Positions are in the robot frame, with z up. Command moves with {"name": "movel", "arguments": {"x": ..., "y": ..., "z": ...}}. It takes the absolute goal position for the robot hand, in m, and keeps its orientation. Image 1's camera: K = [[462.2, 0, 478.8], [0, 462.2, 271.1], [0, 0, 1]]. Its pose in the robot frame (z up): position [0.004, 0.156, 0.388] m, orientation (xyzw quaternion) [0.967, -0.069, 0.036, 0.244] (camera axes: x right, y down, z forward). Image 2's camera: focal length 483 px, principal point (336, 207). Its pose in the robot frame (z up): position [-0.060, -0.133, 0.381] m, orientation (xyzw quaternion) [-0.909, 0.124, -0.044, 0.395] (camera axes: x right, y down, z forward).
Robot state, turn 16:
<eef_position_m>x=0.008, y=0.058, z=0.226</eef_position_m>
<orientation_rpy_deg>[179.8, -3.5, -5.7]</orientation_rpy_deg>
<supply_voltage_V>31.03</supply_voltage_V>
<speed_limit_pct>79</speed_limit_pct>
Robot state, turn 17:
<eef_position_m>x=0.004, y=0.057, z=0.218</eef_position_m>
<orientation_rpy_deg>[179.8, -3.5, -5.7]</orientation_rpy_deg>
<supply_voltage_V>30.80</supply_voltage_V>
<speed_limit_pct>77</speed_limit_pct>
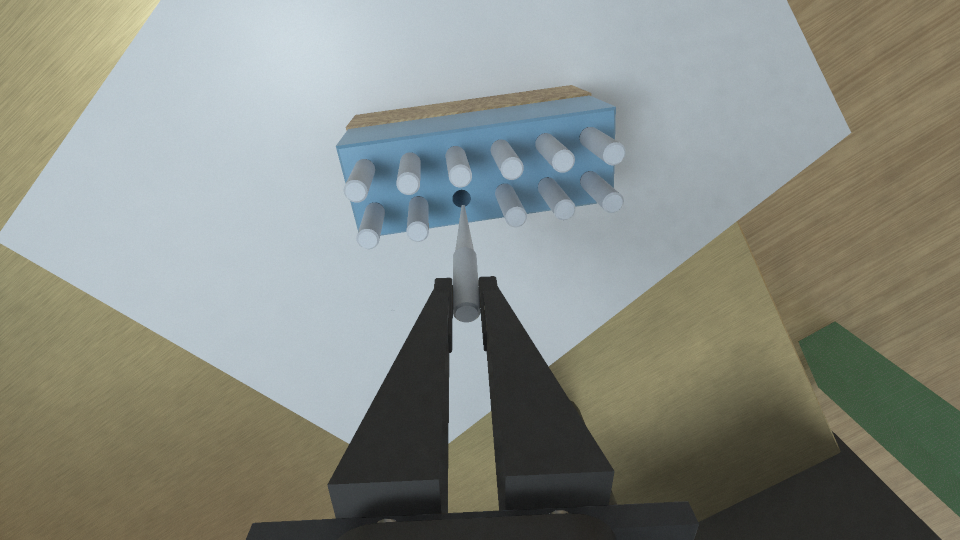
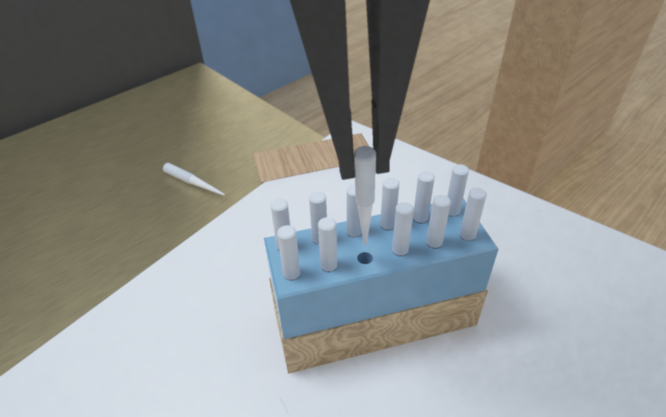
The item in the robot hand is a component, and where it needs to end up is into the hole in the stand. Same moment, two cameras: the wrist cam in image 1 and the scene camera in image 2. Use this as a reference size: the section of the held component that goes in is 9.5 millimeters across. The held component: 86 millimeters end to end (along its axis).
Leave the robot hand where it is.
{"name": "movel", "arguments": {"x": 0.004, "y": 0.057, "z": 0.218}}
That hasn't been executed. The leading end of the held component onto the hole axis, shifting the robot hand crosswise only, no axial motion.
{"name": "movel", "arguments": {"x": 0.004, "y": 0.057, "z": 0.218}}
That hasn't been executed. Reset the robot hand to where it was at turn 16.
{"name": "movel", "arguments": {"x": 0.008, "y": 0.058, "z": 0.226}}
